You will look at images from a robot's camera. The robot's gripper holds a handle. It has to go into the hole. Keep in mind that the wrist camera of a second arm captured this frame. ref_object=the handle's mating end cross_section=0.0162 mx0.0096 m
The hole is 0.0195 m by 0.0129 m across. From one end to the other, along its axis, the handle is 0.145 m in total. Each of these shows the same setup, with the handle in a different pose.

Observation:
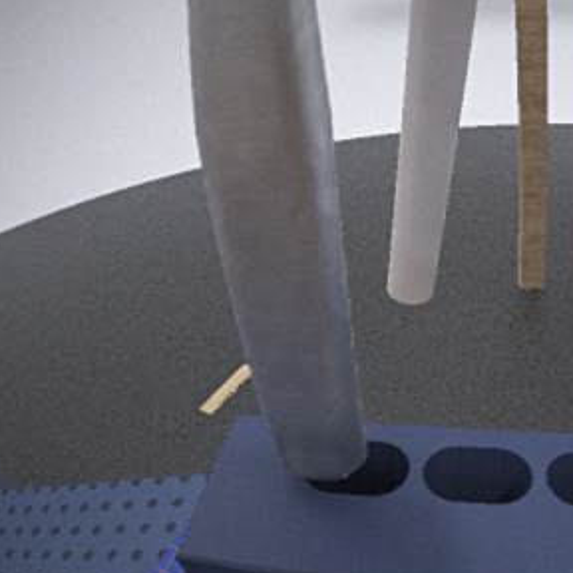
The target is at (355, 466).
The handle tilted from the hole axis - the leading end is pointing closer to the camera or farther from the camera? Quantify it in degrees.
0°
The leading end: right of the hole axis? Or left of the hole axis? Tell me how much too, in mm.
5 mm left
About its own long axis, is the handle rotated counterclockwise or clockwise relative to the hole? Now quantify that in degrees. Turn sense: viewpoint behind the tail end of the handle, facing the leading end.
2° counterclockwise
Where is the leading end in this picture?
(325, 467)

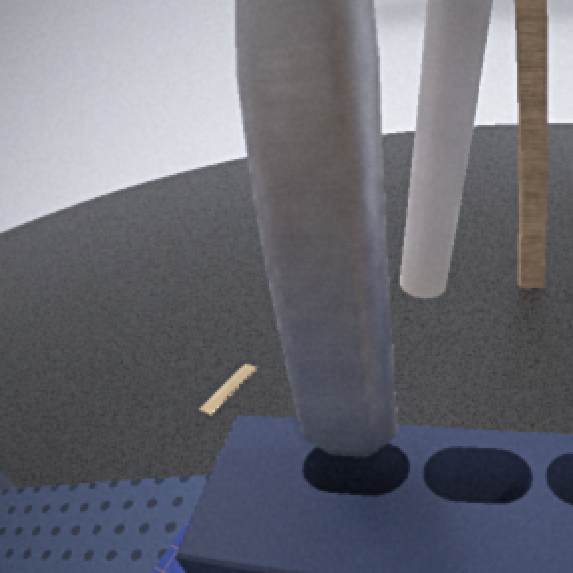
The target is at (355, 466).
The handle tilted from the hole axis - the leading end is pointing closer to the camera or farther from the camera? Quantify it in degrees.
0°
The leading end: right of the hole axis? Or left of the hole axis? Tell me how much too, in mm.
0 mm
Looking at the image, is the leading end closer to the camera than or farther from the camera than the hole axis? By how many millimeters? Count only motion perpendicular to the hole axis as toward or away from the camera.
0 mm
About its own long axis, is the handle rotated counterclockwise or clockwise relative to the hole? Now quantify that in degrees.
0°
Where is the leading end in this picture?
(351, 442)

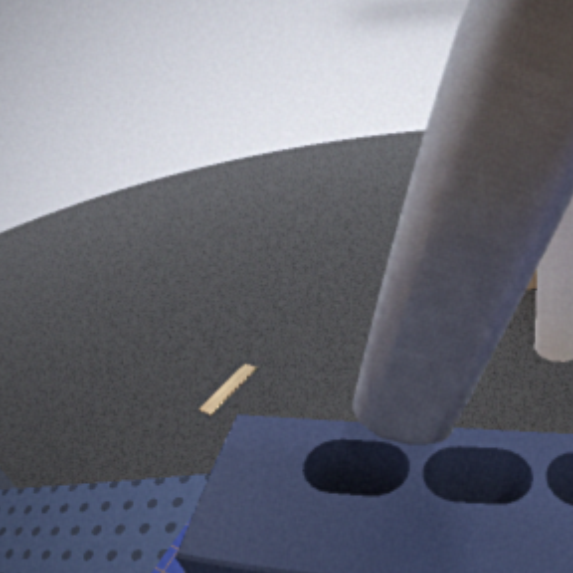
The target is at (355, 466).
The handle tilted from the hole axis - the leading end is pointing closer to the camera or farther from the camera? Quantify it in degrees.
12° farther
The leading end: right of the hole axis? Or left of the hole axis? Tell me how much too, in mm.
8 mm right
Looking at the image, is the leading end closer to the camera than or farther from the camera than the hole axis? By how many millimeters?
3 mm closer
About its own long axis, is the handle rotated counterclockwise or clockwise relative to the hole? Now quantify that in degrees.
0°
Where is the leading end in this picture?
(399, 427)

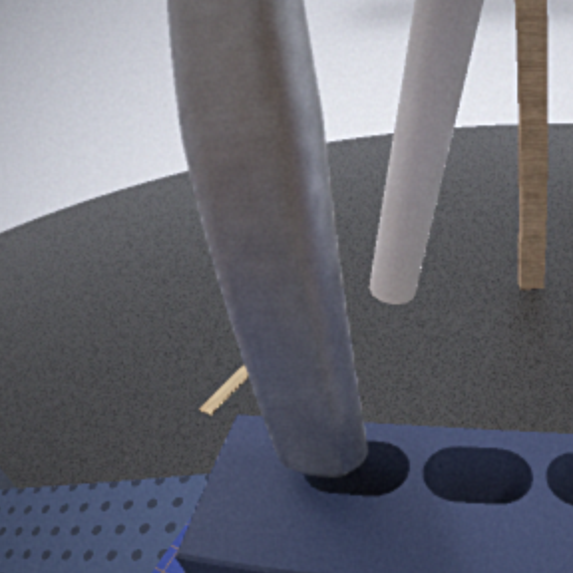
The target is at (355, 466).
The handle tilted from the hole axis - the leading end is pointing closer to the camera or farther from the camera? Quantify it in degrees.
4° farther
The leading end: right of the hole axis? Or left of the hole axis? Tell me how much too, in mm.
5 mm left
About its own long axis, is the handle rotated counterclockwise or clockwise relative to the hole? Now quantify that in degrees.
0°
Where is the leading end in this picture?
(325, 463)

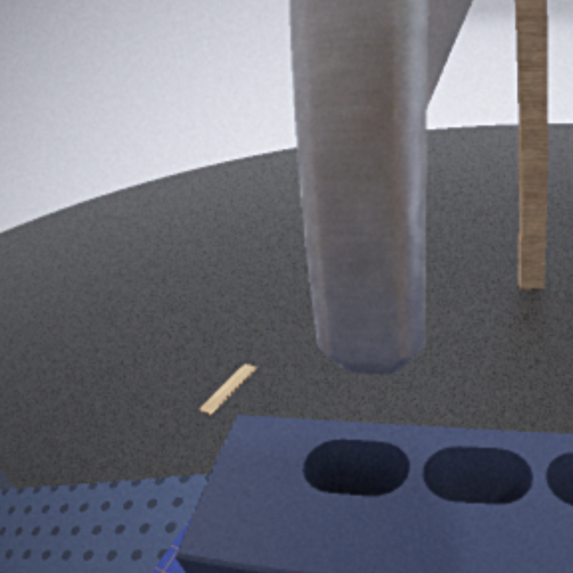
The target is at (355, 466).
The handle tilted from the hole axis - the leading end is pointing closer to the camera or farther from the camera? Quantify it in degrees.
4° closer
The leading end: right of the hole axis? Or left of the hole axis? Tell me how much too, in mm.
5 mm right
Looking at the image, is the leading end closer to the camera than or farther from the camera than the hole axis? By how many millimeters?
1 mm farther
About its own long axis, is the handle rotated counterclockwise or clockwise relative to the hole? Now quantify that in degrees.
0°
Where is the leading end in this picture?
(372, 362)

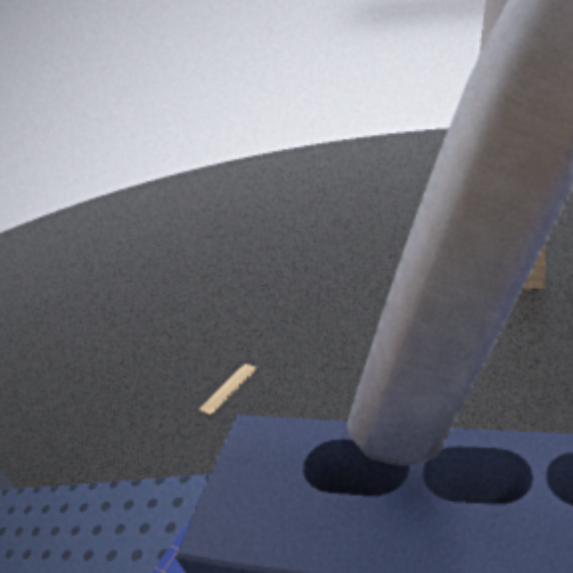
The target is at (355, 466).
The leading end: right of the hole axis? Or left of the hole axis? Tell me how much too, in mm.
6 mm right
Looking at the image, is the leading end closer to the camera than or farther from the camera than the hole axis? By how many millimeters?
2 mm closer
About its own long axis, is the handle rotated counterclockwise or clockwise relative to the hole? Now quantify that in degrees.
5° counterclockwise
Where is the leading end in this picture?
(388, 450)

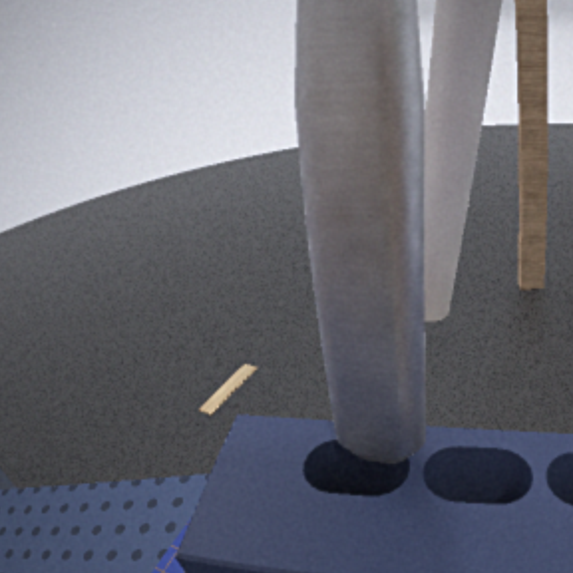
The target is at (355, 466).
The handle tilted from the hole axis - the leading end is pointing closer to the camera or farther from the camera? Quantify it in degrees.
3° closer
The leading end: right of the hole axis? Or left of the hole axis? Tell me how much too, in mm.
5 mm right
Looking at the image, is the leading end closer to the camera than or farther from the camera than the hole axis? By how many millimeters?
2 mm farther
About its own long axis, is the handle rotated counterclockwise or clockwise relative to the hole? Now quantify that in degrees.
6° clockwise
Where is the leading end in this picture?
(382, 450)

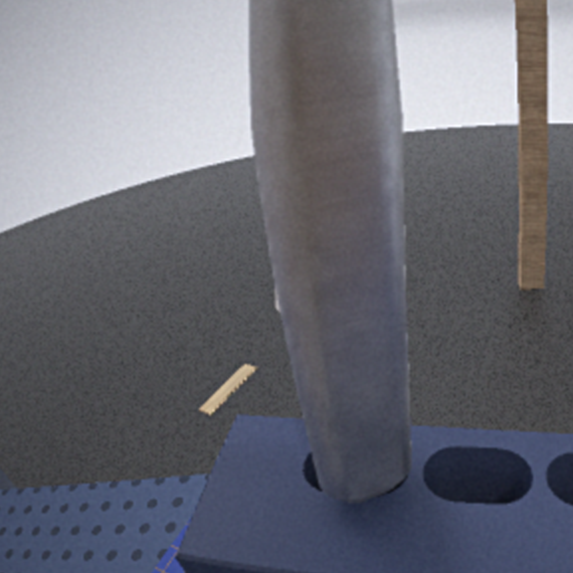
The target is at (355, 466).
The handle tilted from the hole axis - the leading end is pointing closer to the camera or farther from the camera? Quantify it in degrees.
0°
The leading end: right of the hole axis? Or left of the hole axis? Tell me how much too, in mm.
2 mm right
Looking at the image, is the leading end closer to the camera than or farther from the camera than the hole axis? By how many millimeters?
5 mm closer
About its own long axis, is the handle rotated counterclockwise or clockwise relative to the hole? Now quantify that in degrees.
33° counterclockwise
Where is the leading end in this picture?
(367, 485)
